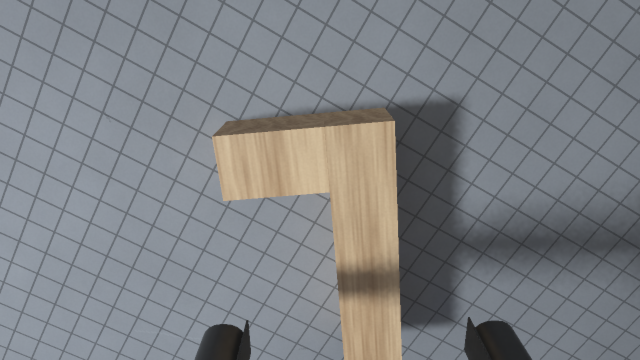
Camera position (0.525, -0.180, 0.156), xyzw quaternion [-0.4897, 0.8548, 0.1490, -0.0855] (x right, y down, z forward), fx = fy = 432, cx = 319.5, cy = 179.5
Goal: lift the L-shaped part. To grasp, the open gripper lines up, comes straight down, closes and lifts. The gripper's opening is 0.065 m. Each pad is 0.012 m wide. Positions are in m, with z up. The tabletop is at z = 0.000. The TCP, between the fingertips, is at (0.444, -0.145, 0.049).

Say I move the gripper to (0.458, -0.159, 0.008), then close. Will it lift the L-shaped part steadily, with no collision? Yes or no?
Yes
